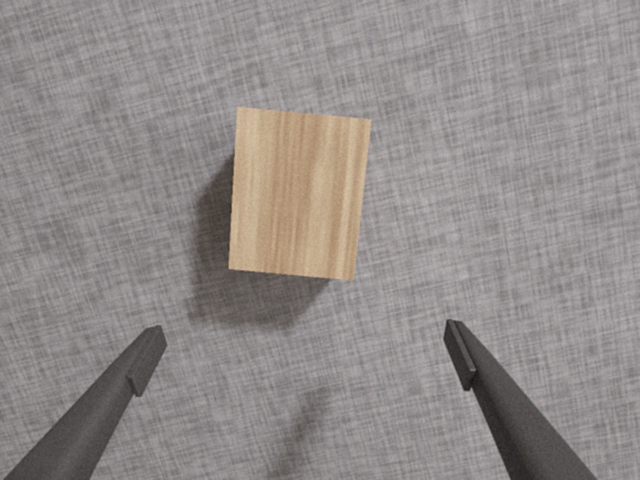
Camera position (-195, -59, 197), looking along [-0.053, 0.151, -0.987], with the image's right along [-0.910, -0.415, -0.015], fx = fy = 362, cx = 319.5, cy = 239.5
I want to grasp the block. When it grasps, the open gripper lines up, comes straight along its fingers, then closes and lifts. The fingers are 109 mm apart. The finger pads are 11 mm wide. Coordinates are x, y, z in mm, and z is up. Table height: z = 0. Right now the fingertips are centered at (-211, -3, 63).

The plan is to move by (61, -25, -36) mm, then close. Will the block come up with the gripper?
No.

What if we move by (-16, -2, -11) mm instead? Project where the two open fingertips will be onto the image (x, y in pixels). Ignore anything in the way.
(213, 335) and (473, 330)

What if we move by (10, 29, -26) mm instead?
(148, 355) and (379, 350)
